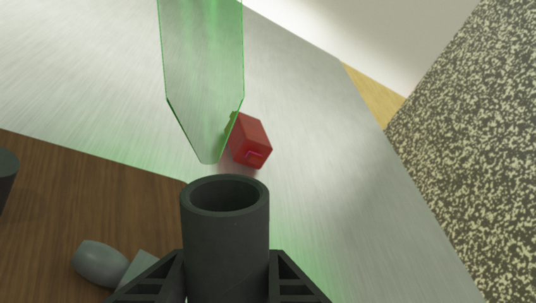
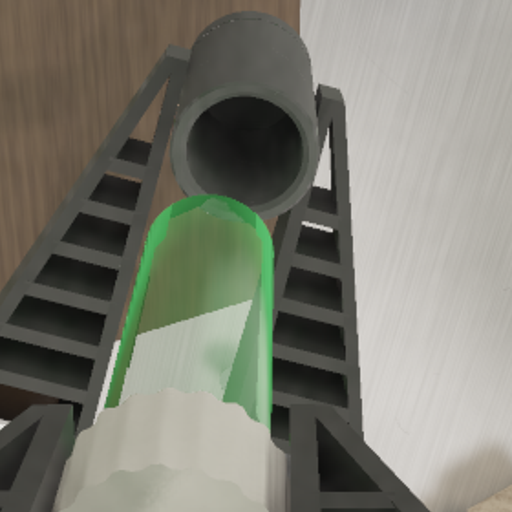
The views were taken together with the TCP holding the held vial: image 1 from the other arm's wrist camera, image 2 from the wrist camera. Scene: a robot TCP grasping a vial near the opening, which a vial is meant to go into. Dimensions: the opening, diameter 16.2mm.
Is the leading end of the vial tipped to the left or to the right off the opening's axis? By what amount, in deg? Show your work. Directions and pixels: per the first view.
Leading end at (209, 161)
30 mm back along its center line: (200, 13)
If it were straight, that would be at (202, 14)
The difference has a component of 1.7 px to the left
At about 5.41 px/mm, that's 1.7 / 5.41 = 0.3 mm
Its tail end leans asin(0.3 / 30) = 1° that way, so its leading end points to the right
So: Right, 1°

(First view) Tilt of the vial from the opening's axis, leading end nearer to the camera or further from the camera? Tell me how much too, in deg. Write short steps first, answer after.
If it were straight, the vial would be seen about 66° from end-on
It's seen about 67° from end-on
Its tail end leans 67 - 66 = 1° further from the camera, so its leading end points nearer to the camera
So: Nearer, 1°

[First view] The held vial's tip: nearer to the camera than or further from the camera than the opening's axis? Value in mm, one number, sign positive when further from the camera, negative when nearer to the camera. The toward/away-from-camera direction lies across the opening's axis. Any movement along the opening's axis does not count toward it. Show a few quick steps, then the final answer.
The first view: leading end at (209, 161), opening at (224, 192)
The second view: leading end at (214, 211), opening at (244, 154)
Let g be the gap along the axis, d the offset away from the first view's camera, and s the offset to the right in the first view
s ≈ -3.0 mm
In the first view it looks 6.7 mm out along the axis: 0.88 g + 0.47 d + 0.01 s = 6.7
In the second view it looks 7.8 mm out along the axis: 0.34 g - 0.94 d + 0.09 s = 7.8
Solving: g = 10.3 mm, d = -4.9 mm
So: -4.9

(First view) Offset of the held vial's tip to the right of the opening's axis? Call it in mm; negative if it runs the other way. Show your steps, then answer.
Leading end at (209, 161), opening at (224, 192)
Gap along the axis ≈ 10.2 mm
Pushed straight in, it lands at (211, 203)
Its miss has a component of 13.5 px to the left
Scale that way ≈ 4.48 px/mm
Offset = 13.5 / 4.48 = 3.0 mm
So: -3.0
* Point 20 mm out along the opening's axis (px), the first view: (221, 109)
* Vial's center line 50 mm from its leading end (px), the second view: (189, 405)
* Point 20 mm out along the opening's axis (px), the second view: (241, 209)
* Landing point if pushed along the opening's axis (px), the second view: (217, 183)
